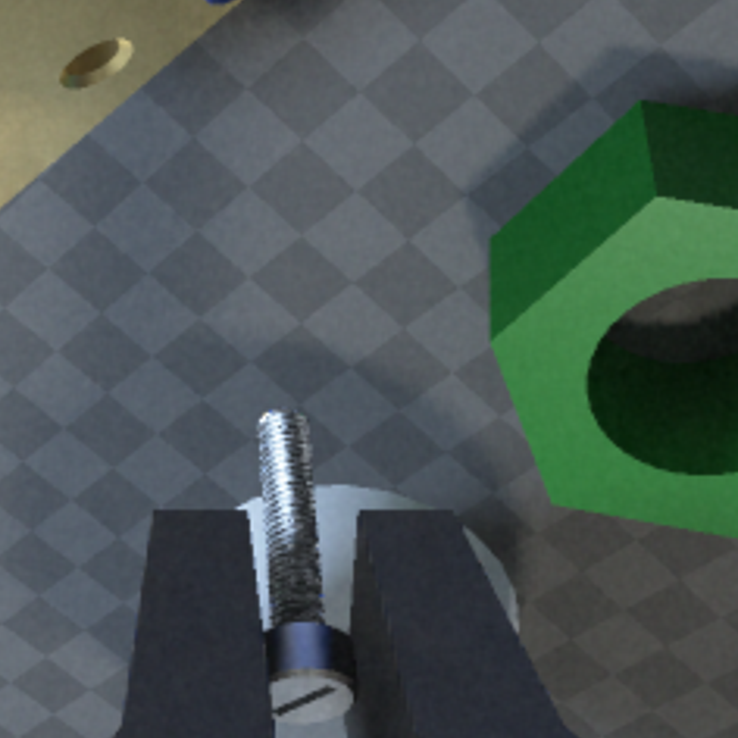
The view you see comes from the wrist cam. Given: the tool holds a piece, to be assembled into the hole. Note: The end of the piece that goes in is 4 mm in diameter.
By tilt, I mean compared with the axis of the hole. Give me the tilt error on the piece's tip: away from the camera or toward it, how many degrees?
Away from the camera, 28°
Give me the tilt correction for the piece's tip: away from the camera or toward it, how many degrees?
Toward the camera, 28°
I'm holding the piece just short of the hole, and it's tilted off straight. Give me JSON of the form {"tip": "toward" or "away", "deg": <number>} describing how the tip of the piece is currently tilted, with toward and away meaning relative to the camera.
{"tip": "away", "deg": 28}
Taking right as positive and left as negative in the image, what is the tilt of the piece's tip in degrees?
18°
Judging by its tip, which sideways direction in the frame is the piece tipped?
Right
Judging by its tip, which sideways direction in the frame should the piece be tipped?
Left
